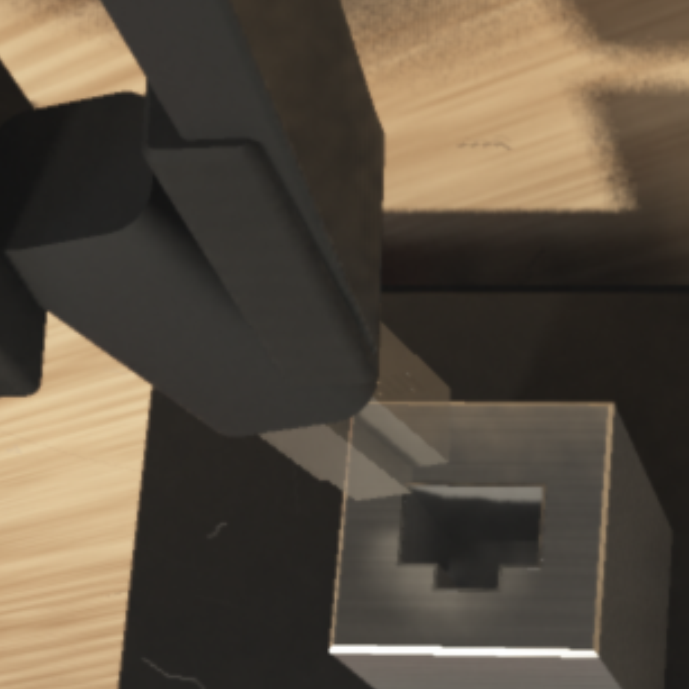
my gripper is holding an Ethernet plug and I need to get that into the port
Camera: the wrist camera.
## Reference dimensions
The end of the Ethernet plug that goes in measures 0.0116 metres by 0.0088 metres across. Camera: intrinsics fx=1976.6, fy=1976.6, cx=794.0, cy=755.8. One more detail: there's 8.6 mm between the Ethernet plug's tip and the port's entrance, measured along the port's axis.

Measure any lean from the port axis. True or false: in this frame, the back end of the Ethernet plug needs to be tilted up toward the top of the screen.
False
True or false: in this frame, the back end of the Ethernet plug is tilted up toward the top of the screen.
True
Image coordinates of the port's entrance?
(471, 525)
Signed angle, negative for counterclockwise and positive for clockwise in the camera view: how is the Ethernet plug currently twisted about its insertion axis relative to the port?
-4°
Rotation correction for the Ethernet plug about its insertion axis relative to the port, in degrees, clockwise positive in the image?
+4
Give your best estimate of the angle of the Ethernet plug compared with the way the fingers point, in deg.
14
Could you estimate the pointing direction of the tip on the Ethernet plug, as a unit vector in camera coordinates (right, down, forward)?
[0.27, 0.23, 0.94]
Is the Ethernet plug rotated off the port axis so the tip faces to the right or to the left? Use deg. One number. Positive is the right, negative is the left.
11
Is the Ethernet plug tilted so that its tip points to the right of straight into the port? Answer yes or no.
yes
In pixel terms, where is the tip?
(386, 435)
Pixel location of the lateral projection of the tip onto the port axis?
(446, 491)
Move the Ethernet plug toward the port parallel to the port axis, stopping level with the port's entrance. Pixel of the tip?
(414, 471)
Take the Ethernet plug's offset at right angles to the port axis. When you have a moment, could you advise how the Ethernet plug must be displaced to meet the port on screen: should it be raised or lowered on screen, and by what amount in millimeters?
Lowered, 5 mm
